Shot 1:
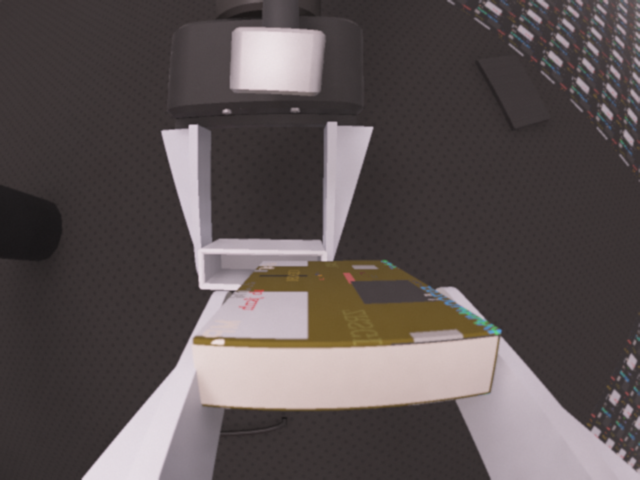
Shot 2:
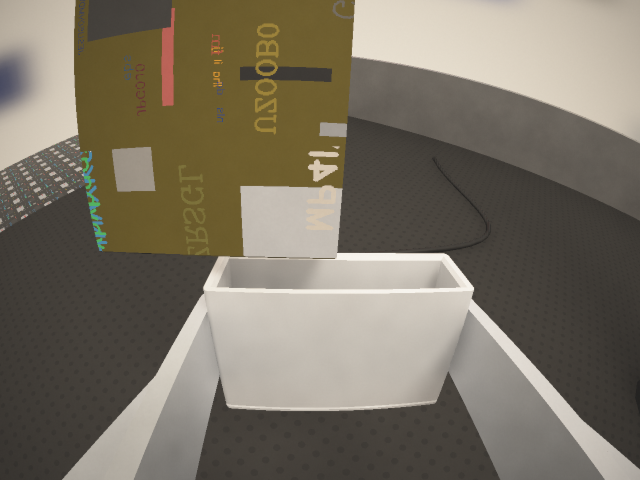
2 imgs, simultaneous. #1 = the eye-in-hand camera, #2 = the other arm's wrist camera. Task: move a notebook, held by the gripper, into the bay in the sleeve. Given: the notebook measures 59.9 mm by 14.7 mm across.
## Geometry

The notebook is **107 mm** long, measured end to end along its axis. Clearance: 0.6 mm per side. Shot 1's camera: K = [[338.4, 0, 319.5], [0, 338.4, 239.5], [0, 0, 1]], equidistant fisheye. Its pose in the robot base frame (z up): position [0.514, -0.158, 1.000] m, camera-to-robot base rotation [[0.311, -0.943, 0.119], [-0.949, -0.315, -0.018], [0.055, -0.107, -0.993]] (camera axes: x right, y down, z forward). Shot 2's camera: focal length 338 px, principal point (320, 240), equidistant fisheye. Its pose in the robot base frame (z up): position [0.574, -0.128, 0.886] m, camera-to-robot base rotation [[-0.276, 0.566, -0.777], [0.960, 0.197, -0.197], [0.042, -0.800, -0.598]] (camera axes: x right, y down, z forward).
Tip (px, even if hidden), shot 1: (325, 275)
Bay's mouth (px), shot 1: (261, 270)
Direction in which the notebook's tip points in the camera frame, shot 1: [-0.04, -0.08, 1.00]
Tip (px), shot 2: (214, 242)
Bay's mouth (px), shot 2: (341, 271)
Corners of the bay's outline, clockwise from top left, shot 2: (228, 255), (441, 257), (462, 285), (215, 285)
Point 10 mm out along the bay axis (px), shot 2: (343, 234)
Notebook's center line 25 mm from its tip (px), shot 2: (207, 143)
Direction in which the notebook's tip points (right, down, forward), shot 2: [-0.05, 0.90, 0.44]
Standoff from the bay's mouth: 7.2 mm
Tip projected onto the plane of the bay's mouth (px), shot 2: (217, 268)
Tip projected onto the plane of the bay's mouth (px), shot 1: (324, 272)

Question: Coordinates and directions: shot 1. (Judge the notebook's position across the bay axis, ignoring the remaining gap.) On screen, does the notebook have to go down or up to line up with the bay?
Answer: Up

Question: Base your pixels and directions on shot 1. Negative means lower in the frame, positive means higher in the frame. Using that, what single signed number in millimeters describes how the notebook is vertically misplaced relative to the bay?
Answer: -1.1 mm

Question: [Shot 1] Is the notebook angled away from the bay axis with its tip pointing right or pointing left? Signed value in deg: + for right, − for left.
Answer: 1

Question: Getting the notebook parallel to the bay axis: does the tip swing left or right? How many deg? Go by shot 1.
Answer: 1° left

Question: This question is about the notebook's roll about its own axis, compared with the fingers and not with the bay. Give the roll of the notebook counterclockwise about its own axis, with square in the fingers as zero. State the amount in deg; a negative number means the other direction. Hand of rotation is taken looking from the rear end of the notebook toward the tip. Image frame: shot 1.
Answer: 0

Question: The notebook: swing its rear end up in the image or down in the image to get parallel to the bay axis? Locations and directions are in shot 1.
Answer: Down

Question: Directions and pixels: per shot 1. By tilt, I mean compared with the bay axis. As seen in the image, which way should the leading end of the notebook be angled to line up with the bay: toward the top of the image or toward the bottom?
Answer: top
